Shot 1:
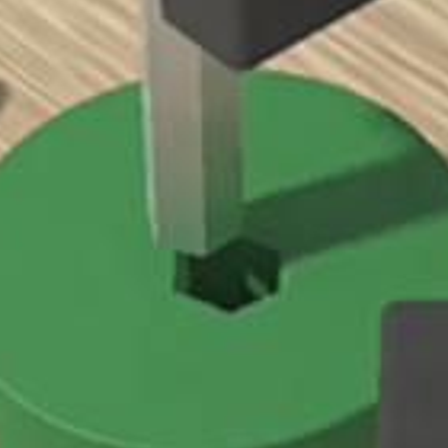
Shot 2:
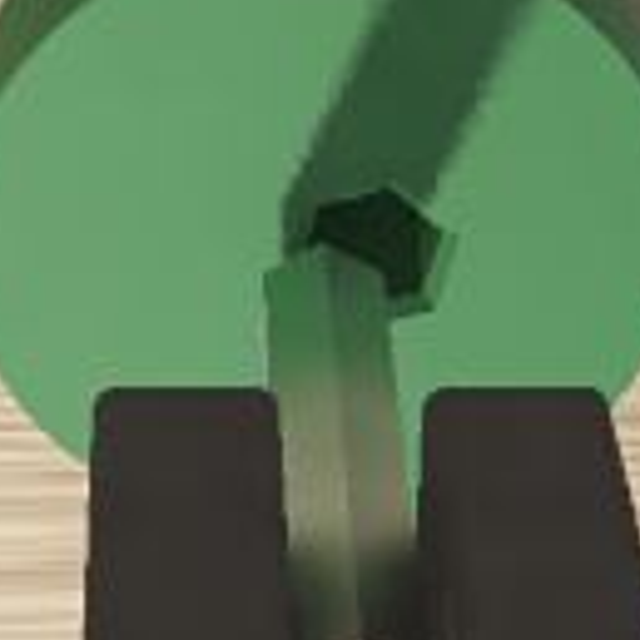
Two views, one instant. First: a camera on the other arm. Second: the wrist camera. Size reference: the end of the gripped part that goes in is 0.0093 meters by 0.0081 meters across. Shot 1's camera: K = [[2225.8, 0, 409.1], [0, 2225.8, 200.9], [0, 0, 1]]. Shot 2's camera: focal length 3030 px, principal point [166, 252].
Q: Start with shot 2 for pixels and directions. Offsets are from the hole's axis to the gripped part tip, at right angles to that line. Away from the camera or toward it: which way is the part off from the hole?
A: away

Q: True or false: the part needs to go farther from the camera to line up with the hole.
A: False

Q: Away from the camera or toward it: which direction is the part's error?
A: Away from the camera.

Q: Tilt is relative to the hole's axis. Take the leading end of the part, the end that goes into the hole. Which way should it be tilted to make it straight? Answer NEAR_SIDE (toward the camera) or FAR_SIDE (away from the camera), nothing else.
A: NEAR_SIDE

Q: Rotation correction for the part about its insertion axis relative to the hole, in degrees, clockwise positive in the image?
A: +13

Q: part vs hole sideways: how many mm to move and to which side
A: 3.6 mm, right

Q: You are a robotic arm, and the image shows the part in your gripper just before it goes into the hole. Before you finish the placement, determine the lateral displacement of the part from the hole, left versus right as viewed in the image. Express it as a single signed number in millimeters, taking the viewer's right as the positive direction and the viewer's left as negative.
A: -3.6 mm
